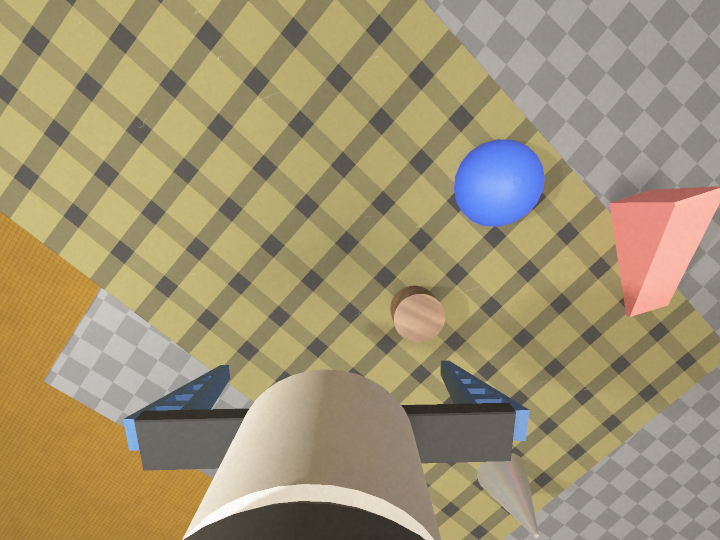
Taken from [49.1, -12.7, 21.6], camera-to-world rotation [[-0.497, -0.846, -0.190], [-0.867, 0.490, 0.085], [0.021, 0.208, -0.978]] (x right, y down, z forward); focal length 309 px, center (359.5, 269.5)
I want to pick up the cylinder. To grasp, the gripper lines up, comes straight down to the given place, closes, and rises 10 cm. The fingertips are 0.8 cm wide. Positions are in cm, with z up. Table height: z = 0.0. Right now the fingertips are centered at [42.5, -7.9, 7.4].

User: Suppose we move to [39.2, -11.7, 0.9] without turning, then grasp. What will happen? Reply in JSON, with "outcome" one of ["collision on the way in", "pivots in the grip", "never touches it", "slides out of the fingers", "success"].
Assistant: {"outcome": "slides out of the fingers"}

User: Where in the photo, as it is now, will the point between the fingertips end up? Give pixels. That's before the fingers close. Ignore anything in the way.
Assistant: [410, 334]

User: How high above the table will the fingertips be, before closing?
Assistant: 0.9 cm

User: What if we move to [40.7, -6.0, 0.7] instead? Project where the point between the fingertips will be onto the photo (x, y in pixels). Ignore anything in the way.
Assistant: [331, 353]

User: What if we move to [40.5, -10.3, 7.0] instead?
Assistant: [395, 374]

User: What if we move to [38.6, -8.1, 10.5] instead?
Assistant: [383, 477]

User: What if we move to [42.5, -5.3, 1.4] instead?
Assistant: [309, 342]

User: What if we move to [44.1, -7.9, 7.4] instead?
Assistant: [319, 344]

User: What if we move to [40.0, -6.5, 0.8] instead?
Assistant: [341, 358]
